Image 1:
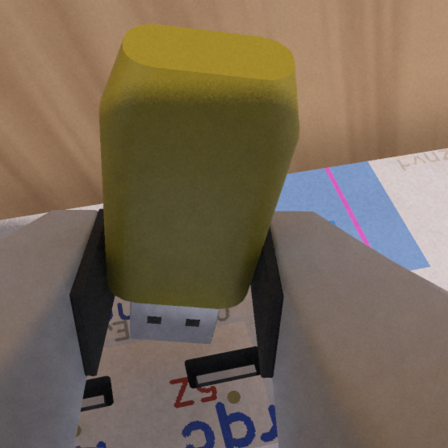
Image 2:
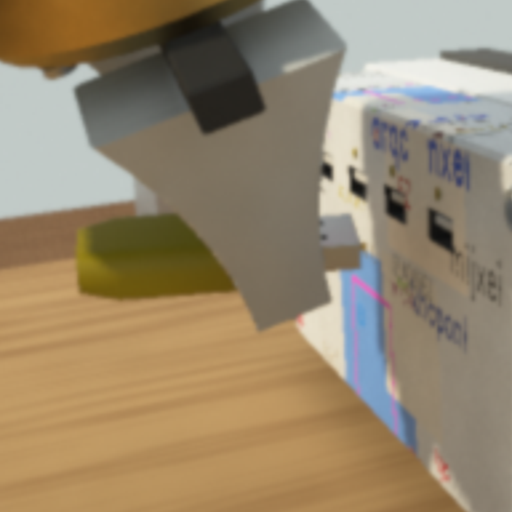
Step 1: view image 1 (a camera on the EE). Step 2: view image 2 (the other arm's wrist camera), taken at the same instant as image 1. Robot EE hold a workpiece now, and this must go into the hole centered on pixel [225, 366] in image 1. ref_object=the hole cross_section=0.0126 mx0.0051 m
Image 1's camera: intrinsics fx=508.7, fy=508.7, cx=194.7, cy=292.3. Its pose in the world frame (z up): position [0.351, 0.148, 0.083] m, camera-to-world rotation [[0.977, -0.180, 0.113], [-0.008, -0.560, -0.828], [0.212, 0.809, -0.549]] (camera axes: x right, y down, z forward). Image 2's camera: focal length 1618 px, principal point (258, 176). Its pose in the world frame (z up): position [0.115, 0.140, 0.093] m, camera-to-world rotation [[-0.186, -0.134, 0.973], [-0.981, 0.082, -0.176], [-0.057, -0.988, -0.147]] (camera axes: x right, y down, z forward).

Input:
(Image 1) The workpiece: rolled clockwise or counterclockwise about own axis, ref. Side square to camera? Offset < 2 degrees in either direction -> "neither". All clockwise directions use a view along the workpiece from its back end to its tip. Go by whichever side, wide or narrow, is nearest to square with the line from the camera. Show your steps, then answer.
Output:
Across its tip, its midline runs from (130, 326) to (210, 332)
Square to the camera, that would run from (131, 323) to (210, 334)
So it's rolled about 4° counterclockwise
Answer: counterclockwise
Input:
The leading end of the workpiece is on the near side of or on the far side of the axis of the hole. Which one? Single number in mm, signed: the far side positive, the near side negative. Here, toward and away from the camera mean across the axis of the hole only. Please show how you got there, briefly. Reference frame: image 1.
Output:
Image 1: tip at (171, 329), hole at (225, 366)
Image 2: tip at (356, 240), hole at (395, 204)
Let g be the gap along the axis, d the offset away from image 1's camera, and s the offset to the right in image 1
s ≈ -8.4 mm
In image 1 it looks 4.7 mm out along the axis: 0.44 g + 0.89 d + 0.1 s = 4.7
In image 2 it looks 6.5 mm out along the axis: 0.97 g + 0.1 d + 0.24 s = 6.5
Solving: g = 8.6 mm, d = 2.0 mm
Answer: 2.0
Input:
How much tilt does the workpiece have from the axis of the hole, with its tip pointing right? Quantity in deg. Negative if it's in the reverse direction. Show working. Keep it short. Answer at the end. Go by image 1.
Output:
Tip at (171, 329)
30 mm back along its center line: (192, 174)
If it were straight, that would be at (157, 179)
The difference has a component of 35.2 px right
At about 9.9 px/mm, that's 35.2 / 9.9 = 3.6 mm
Its back end leans asin(3.6 / 30) = 7° that way, so its tip points left
Answer: -7
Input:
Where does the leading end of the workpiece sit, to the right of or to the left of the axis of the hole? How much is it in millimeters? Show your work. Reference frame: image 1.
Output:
Tip at (171, 329), hole at (225, 366)
Gap along the axis ≈ 8.6 mm
Pushed straight in, it lands at (173, 355)
Its miss has a component of 51.7 px left
Scale that way ≈ 6.17 px/mm
Offset = 51.7 / 6.17 = 8.4 mm
Answer: left, 8.4 mm
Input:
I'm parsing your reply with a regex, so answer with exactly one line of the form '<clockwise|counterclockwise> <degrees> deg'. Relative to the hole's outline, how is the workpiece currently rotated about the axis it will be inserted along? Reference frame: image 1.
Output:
clockwise 13 deg
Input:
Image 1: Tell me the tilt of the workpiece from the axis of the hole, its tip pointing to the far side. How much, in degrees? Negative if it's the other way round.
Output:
-2
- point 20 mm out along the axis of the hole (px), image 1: (231, 298)
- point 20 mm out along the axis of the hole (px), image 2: (273, 215)
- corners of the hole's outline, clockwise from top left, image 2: (384, 183), (405, 194), (406, 226), (385, 214)
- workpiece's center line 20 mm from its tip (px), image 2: (227, 250)
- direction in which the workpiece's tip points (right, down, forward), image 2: [1.00, -0.07, 0.06]
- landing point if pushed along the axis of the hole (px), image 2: (409, 235)
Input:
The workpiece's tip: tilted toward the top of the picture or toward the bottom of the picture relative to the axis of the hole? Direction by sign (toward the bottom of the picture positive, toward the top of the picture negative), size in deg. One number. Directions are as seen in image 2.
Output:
1
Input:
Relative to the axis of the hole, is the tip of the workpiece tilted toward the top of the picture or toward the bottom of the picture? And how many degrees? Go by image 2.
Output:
down, 1 degree
